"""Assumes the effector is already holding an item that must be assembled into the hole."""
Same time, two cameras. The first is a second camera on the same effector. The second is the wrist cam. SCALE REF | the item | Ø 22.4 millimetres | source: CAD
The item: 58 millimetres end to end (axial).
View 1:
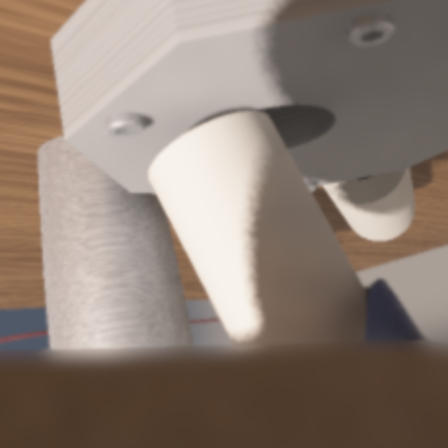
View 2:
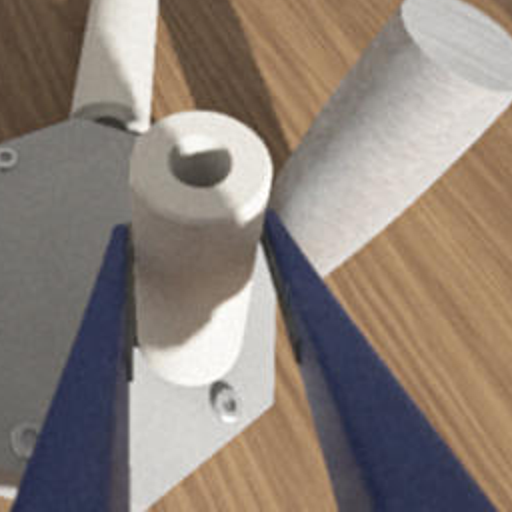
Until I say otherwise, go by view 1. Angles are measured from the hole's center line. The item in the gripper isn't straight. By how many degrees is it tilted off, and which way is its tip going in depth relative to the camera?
3°, tip away from the camera
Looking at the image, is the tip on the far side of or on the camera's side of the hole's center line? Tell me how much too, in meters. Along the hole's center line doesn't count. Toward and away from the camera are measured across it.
camera's side, 0.0054 m
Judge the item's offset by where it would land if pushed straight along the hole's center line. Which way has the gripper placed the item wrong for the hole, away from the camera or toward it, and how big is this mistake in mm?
Toward the camera, 5.4 mm.
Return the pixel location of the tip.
(211, 150)
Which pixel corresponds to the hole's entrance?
(270, 131)
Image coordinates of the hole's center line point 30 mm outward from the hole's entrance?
(302, 298)
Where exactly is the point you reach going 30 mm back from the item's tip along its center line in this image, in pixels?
(295, 308)
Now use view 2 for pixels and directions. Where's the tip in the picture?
(189, 330)
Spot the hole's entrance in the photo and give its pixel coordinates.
(145, 296)
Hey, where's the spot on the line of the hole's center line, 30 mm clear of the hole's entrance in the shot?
(189, 227)
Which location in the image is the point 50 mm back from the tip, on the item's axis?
(198, 189)
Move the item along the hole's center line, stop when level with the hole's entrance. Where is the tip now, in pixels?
(184, 337)
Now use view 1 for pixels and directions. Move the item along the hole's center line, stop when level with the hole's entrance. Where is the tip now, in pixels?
(207, 130)
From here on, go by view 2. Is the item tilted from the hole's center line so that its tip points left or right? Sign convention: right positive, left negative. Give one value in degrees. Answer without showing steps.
17
